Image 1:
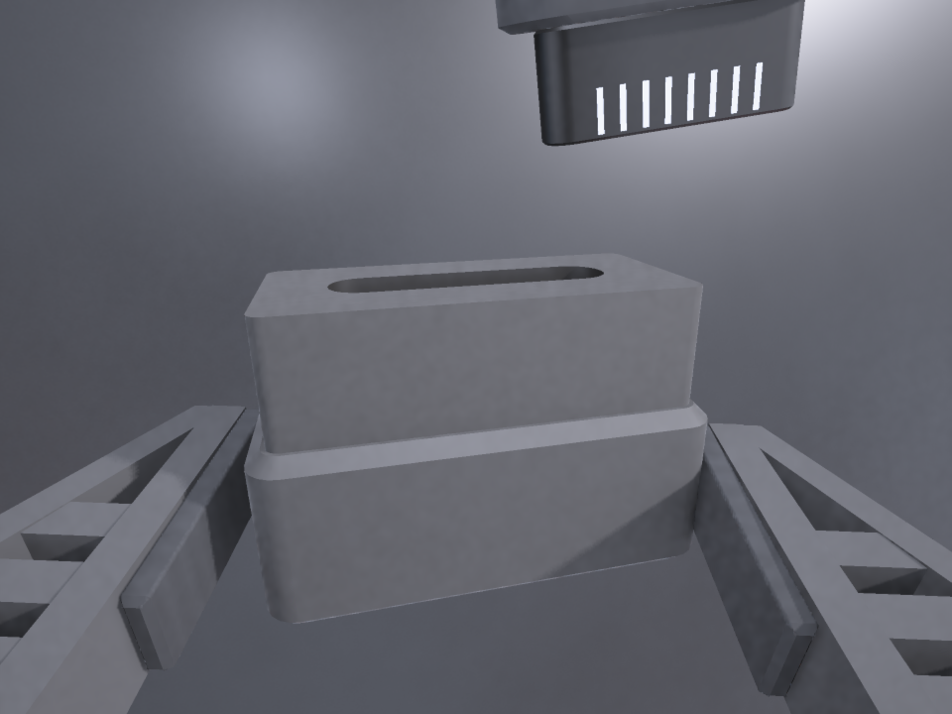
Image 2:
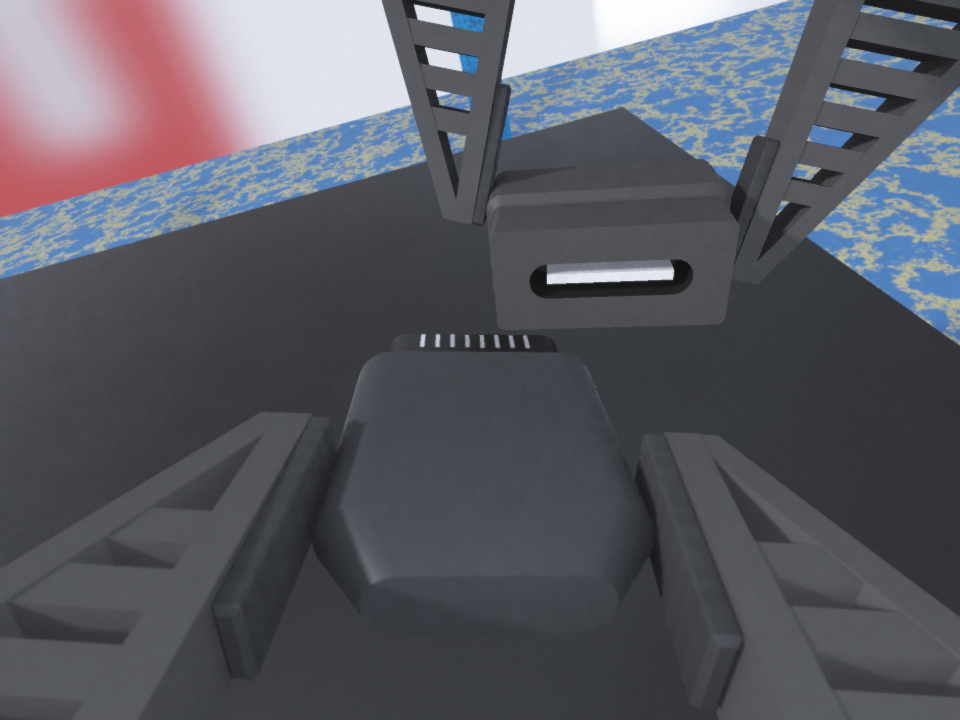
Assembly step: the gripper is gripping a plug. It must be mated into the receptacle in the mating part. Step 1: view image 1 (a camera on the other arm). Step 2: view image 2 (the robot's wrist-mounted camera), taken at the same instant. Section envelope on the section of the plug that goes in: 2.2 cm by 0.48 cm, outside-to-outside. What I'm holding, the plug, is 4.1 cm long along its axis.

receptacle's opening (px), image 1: (470, 278)
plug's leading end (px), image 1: (666, 125)
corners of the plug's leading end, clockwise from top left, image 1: (538, 141), (770, 104), (803, 108), (551, 148)
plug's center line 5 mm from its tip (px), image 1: (667, 61)
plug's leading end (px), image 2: (473, 350)
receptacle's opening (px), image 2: (609, 279)
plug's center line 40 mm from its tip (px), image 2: (489, 599)
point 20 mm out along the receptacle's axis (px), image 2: (623, 360)
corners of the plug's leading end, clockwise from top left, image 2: (390, 332), (556, 334), (553, 366), (392, 365)
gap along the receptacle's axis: 11.5 mm
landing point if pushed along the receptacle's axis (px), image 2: (482, 307)
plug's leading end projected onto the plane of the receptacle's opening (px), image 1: (655, 258)
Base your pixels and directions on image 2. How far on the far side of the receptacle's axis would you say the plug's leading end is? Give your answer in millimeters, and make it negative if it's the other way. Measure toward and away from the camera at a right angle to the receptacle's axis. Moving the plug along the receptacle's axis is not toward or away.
4.7
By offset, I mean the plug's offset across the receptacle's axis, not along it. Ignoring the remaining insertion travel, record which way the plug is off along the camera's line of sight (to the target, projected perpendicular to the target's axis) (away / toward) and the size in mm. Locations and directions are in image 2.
Away, 4.7 mm
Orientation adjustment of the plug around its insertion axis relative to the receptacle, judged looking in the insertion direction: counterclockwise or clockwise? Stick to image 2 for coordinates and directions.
counterclockwise
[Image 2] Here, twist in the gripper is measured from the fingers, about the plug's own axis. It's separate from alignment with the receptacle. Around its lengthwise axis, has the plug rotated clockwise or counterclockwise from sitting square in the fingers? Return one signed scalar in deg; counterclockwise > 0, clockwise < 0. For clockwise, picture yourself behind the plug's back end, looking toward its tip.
0.0
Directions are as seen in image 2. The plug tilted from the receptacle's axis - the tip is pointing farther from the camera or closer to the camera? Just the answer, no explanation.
farther
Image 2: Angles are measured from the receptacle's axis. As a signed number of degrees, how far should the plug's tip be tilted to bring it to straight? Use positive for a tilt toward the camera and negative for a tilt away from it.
+6.7°
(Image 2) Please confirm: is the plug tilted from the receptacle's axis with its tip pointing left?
yes
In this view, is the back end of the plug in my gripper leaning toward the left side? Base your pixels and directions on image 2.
No
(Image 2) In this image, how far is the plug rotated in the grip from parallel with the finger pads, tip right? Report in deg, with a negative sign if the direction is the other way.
-4.9
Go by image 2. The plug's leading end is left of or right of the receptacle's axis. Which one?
left
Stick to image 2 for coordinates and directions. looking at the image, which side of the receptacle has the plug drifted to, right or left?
left
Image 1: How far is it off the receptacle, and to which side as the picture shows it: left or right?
15.7 mm to the right
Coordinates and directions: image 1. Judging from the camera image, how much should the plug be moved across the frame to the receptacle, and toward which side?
15.7 mm toward the left
